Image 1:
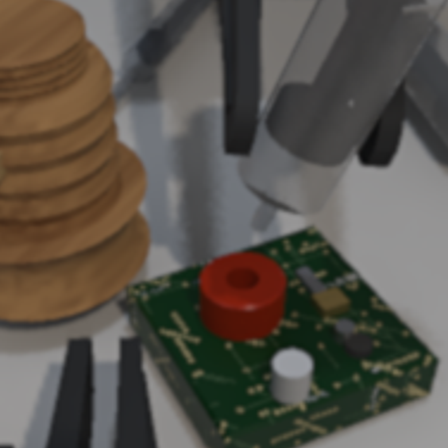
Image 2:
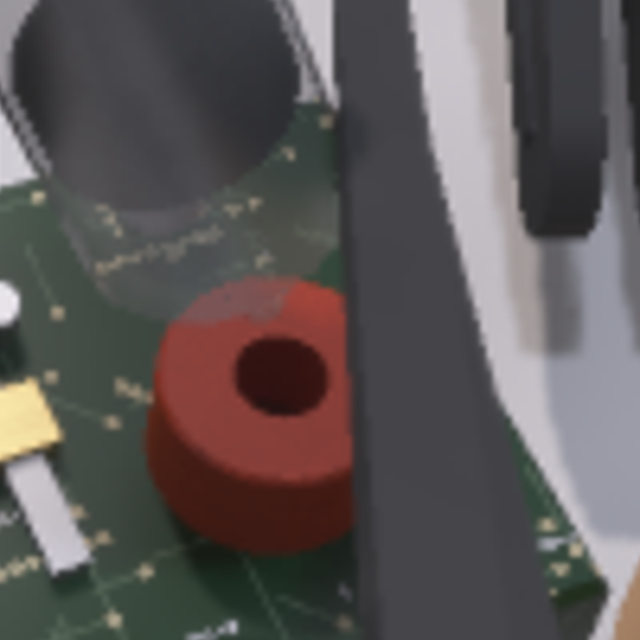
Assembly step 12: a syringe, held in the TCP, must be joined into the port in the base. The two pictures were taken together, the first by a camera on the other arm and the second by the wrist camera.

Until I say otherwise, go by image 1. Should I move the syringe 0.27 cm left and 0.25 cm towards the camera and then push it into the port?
No. Swing the syringe's top 22° left, pivoting on its tip. Then make that move, and guide it straight in.
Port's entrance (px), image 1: (242, 278)
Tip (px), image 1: (257, 226)
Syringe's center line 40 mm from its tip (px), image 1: (351, 54)
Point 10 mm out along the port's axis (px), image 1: (243, 241)
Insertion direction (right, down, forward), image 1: [0.04, 0.69, 0.73]
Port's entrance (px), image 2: (281, 376)
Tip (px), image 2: (260, 303)
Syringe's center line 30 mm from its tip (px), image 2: (134, 25)
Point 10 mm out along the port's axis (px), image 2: (299, 295)
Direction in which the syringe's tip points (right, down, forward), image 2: [0.24, 0.63, 0.74]
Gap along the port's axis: 1.19 cm
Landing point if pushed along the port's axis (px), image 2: (241, 399)
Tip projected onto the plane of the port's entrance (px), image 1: (255, 271)
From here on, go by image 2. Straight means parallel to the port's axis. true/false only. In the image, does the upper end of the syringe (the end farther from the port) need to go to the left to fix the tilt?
false
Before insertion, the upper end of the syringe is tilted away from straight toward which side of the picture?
Left
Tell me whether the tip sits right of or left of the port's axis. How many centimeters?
Left, 0.25 cm
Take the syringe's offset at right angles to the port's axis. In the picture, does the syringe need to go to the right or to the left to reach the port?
It needs to go to the right.
